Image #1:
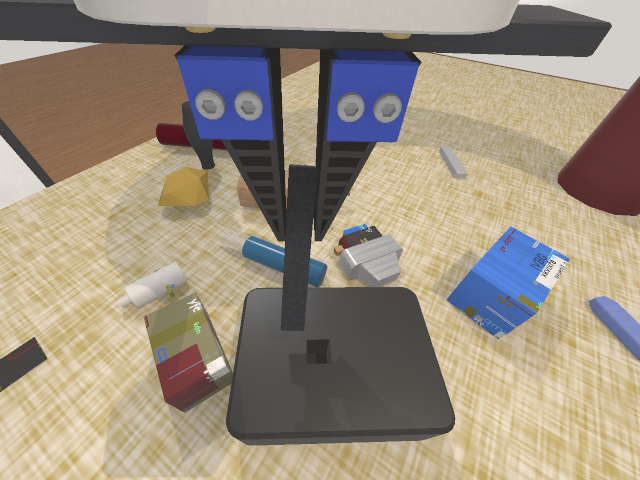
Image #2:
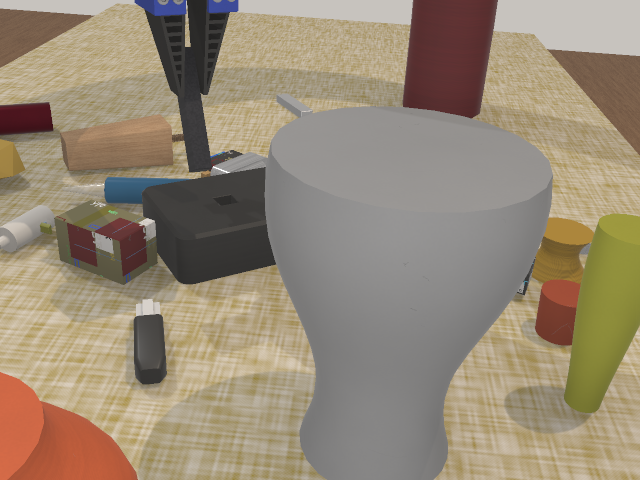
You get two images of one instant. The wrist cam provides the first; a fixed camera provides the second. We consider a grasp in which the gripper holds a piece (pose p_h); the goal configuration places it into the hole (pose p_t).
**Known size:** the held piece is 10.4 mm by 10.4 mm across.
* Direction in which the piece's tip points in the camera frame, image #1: [-0.08, 0.95, 0.29]
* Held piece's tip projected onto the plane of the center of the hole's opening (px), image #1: [293, 339]
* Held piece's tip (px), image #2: [200, 170]
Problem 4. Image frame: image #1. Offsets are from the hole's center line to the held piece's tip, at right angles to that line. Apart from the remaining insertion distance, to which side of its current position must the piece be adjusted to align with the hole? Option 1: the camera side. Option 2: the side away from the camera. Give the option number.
1
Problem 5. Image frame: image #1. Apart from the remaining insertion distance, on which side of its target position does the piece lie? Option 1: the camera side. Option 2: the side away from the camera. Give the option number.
2
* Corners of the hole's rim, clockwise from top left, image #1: [306, 339], [329, 339], [330, 363], [307, 363]
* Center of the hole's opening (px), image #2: [225, 200]
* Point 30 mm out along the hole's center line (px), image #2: [225, 152]
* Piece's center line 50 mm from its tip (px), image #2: [187, 85]
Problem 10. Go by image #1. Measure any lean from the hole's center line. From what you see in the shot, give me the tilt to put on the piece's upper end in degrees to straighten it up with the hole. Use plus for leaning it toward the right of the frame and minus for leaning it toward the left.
-2°
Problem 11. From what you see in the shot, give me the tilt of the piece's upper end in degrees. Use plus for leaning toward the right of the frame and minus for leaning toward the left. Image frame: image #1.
2°
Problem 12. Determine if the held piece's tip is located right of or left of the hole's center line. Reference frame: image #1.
Left
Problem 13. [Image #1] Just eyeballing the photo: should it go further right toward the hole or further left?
It should go further right.
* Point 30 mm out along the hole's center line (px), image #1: [322, 326]
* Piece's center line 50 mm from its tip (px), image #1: [299, 218]
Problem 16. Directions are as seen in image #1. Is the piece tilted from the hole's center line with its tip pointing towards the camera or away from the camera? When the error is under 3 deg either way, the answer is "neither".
Towards
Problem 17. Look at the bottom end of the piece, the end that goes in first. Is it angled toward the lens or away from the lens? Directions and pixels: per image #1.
toward
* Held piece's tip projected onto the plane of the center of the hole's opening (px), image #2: [201, 199]
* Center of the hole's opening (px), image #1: [318, 351]
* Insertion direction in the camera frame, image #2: [-0.06, 0.88, 0.48]
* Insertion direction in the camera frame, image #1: [-0.03, 0.67, 0.75]
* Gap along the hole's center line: 18.7 mm
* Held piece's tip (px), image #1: [292, 324]
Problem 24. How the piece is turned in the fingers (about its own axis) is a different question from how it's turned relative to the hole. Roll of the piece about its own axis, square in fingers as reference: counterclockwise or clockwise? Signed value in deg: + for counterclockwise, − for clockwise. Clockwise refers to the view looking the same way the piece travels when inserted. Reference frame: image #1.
2
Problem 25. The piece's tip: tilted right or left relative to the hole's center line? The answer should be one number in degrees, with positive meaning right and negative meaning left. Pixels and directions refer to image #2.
8
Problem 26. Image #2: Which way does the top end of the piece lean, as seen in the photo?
Left
